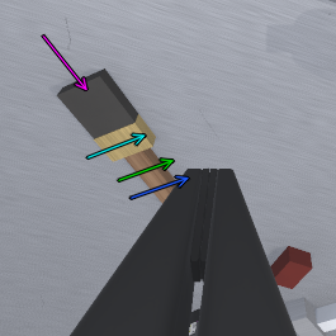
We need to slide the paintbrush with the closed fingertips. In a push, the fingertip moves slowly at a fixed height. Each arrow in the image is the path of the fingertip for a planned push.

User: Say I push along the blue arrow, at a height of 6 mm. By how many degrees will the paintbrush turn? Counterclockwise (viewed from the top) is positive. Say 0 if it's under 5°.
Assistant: 25
